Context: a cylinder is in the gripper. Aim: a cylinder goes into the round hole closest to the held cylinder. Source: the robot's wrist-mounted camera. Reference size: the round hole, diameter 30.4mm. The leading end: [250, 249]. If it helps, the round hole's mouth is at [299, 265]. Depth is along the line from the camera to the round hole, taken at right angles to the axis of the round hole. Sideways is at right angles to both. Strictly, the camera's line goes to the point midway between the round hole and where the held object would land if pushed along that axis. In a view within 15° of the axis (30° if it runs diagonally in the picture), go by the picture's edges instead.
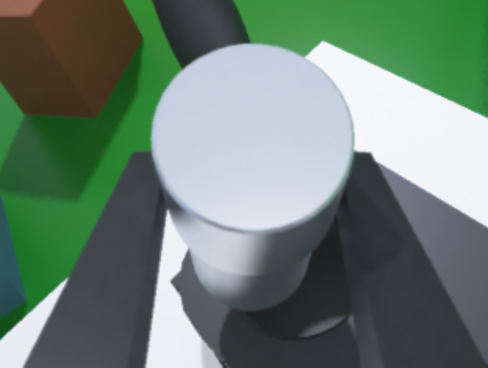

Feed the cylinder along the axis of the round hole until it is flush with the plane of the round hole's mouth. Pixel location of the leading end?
[262, 270]
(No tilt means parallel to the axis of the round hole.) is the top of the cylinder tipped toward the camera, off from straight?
yes
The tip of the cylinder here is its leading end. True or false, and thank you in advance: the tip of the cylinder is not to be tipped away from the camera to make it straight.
True
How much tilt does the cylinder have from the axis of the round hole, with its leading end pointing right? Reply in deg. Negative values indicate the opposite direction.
-9
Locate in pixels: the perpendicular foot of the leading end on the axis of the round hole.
[288, 243]
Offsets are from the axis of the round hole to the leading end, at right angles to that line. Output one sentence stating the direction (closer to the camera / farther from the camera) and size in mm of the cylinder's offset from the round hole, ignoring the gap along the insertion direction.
The cylinder is 4 mm farther from the camera.
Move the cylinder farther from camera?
No
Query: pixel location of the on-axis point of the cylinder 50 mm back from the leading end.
[252, 162]
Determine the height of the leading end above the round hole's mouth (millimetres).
9 mm
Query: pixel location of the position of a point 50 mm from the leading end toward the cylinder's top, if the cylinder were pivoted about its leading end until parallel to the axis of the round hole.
[165, 94]
